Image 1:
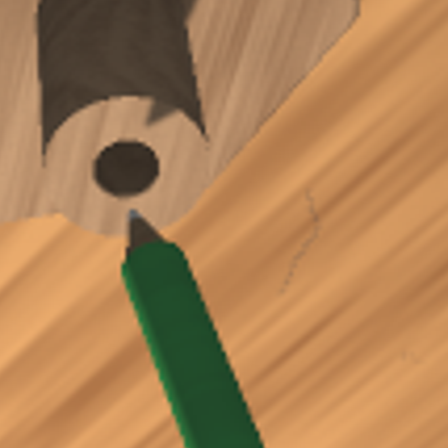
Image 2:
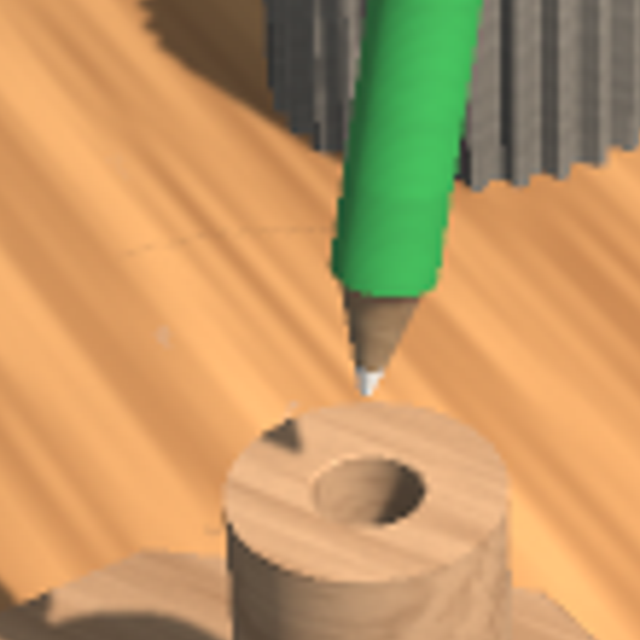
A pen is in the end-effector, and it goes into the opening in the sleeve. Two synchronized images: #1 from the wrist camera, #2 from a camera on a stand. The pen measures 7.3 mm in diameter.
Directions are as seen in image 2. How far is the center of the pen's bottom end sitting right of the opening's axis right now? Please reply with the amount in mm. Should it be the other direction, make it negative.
0
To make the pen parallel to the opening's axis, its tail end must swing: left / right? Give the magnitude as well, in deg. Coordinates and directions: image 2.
9° left
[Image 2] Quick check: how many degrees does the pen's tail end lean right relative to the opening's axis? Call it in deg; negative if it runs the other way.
9
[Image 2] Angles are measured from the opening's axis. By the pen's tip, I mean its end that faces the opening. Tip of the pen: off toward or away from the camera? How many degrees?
Toward, 8°
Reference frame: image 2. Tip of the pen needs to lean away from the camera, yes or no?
Yes
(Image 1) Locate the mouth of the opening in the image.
[126, 169]
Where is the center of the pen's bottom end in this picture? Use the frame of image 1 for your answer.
[131, 211]
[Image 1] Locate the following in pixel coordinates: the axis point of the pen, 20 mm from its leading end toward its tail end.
[180, 333]
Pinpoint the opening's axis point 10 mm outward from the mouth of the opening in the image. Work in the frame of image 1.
[132, 220]
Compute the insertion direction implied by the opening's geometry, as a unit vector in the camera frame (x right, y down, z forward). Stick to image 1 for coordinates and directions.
[-0.04, -0.67, 0.74]
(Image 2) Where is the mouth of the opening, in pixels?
[367, 489]
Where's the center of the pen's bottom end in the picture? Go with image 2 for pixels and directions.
[365, 394]
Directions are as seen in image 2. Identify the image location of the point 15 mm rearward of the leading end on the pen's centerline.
[395, 195]
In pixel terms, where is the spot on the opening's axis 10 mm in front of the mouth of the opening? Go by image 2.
[362, 372]
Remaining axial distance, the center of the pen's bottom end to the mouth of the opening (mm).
8 mm
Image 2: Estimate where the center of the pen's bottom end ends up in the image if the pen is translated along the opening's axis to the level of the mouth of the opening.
[369, 489]
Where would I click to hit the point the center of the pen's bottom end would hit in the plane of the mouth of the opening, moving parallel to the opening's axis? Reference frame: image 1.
[127, 170]
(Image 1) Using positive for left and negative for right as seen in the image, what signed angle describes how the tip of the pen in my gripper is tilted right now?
10°
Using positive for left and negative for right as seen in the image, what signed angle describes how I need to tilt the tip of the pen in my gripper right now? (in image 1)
-10°
